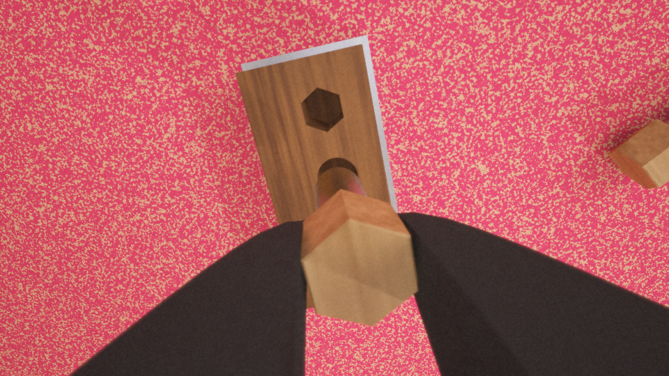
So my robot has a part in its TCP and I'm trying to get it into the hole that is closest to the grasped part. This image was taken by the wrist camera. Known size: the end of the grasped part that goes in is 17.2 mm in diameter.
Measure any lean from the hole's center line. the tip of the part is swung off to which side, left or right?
left
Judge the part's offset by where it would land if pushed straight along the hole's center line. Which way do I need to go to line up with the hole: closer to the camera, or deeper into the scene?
Deeper into the scene.
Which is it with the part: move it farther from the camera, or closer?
Move it farther from the camera, 3 mm.
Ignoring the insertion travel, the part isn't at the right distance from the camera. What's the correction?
Move it farther from the camera.
